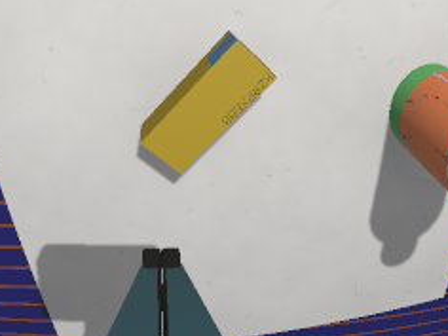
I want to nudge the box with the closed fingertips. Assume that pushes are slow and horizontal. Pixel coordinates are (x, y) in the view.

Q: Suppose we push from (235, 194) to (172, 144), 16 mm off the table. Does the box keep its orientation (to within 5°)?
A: No.
